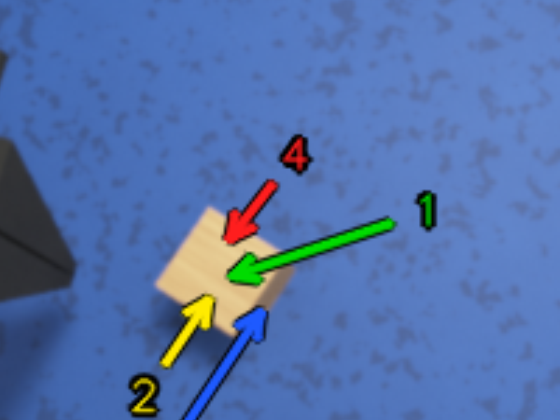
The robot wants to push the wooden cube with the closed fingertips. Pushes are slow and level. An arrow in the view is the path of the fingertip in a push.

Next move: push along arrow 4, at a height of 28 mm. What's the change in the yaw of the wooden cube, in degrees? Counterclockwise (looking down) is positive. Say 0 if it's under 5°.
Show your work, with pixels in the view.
The push goes from [271, 184] to [230, 238].
In the view, it goes mostly down.
The center of mass is at [229, 277]. Projected to the push's height, it's at [224, 273].
The push's line passes left of the center of mass.
Pushing down, left of the center of mass, turns it counterclockwise.
Answer: 15
